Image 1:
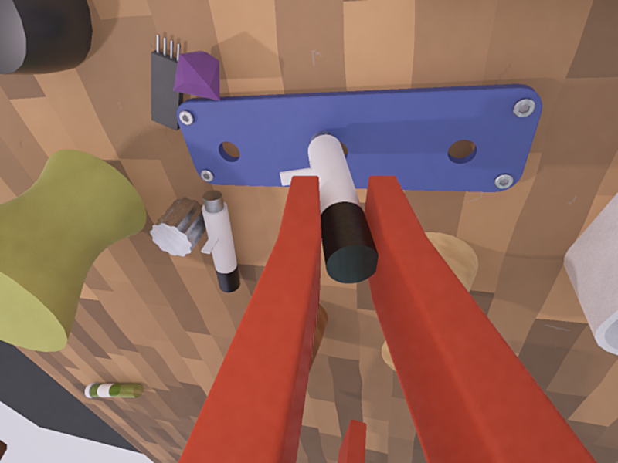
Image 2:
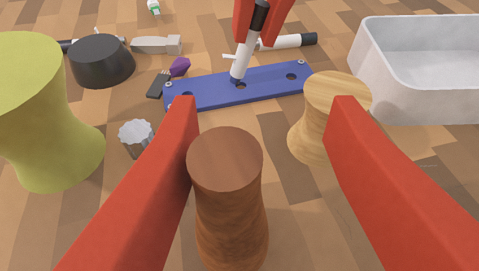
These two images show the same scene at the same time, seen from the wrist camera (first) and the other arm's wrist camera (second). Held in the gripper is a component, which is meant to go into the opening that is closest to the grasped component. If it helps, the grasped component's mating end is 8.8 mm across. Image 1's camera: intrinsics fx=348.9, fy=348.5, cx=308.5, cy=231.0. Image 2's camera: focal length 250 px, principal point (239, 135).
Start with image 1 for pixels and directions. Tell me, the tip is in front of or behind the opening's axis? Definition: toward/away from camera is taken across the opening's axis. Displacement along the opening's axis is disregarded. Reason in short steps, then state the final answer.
Image 1: tip at (322, 141), opening at (335, 152)
Image 2: tip at (234, 81), opening at (240, 85)
Let g be the gap along the axis, d the offset away from image 1's camera, and s the offset to the right in image 1
s ≈ -5.8 mm
In image 1 it looks -1.8 mm out along the axis: 0.5 g + 0.87 d + 0.04 s = -1.8
In image 2 it looks 3.4 mm out along the axis: 0.75 g - 0.66 d - 0.12 s = 3.4
Solving: g = 1.3 mm, d = -2.6 mm
Final answer: in front

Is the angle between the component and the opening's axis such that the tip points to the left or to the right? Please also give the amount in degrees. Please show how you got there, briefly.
Tip at (322, 141)
50 mm back along its center line: (344, 229)
If it were straight, that would be at (283, 231)
The difference has a component of 55.0 px to the right
At about 3.97 px/mm, that's 55.0 / 3.97 = 13.9 mm
Its tail end leans asin(13.9 / 50) = 16° that way, so its tip points to the left
Final answer: left, 16 degrees

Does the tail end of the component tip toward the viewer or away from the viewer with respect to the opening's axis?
toward

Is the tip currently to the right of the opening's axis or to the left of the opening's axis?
left
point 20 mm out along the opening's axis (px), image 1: (325, 181)
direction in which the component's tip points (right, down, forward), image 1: [-0.08, -0.63, 0.77]
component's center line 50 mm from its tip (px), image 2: (255, 21)
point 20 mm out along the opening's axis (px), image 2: (240, 64)
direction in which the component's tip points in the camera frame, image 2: [-0.29, 0.63, 0.72]
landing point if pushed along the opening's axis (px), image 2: (234, 82)
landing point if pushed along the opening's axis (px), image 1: (323, 140)
